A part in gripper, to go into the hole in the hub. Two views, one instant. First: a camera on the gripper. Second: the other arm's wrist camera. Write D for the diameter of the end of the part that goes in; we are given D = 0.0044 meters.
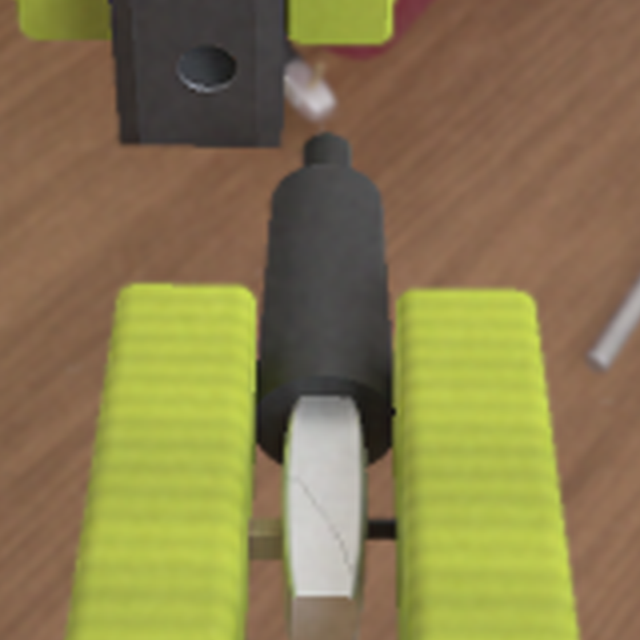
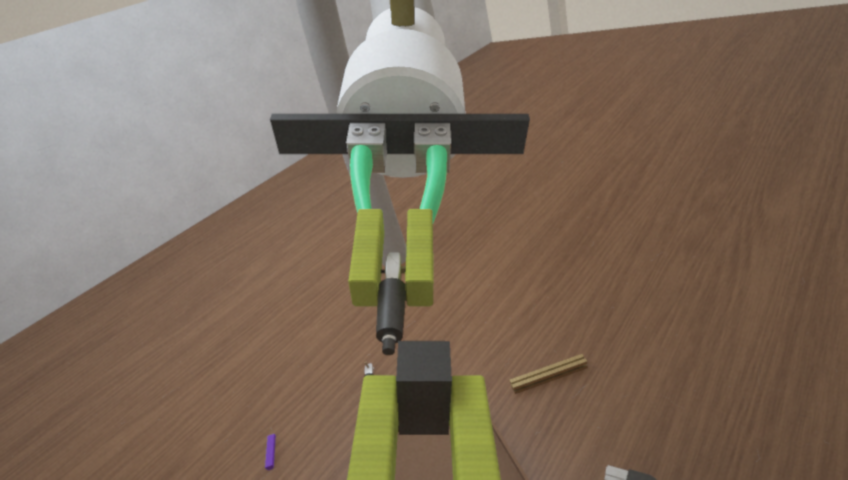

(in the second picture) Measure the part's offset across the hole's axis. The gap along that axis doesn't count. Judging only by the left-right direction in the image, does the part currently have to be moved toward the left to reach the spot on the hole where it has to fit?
No
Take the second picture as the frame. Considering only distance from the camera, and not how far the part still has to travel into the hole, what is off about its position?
It is too far from the camera
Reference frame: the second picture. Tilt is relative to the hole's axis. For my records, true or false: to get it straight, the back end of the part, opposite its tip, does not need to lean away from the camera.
False
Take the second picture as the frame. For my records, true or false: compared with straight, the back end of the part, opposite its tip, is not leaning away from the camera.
True
